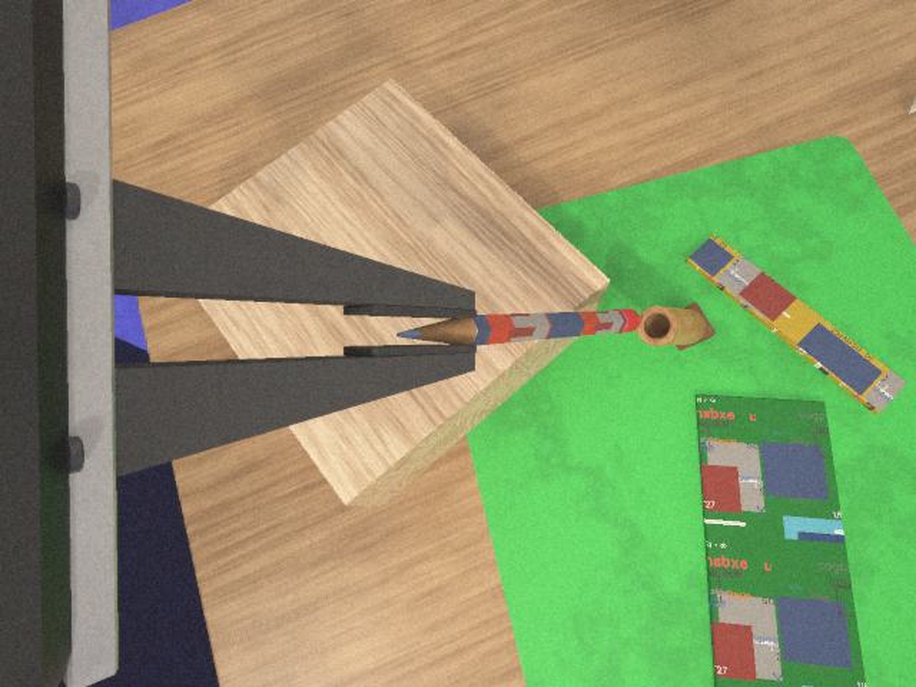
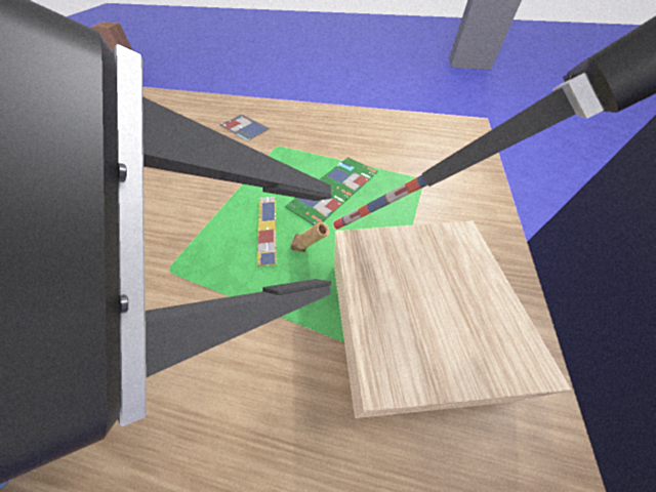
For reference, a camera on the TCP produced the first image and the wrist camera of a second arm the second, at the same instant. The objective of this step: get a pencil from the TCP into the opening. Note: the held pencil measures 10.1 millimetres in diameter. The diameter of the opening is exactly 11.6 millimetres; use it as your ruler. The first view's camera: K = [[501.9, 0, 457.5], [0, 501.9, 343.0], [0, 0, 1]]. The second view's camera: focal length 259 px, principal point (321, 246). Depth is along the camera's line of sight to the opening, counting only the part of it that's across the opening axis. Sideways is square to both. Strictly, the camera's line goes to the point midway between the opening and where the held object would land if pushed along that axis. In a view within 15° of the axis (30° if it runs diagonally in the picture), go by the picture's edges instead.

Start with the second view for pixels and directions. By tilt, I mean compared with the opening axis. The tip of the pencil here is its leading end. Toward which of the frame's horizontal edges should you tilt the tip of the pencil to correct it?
Toward the bottom edge

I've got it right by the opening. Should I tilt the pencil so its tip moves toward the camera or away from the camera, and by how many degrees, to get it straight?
Tip away from the camera, 3°

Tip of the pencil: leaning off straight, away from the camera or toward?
Toward

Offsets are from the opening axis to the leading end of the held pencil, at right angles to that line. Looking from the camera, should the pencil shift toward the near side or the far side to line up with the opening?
Far side

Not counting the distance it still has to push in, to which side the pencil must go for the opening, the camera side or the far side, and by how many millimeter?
To the far side, 2.0 mm.
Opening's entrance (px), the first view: (655, 325)
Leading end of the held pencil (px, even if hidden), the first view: (629, 320)
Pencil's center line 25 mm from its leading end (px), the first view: (600, 322)
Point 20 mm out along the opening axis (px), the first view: (637, 325)
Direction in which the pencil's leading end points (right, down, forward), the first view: [0.70, -0.06, 0.71]
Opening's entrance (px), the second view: (323, 229)
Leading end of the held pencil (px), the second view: (335, 225)
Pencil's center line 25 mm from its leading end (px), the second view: (353, 216)
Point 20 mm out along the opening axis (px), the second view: (335, 221)
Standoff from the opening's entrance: 0.0197 m
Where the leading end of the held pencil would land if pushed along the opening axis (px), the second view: (323, 232)
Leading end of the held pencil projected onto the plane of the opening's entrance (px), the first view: (647, 321)
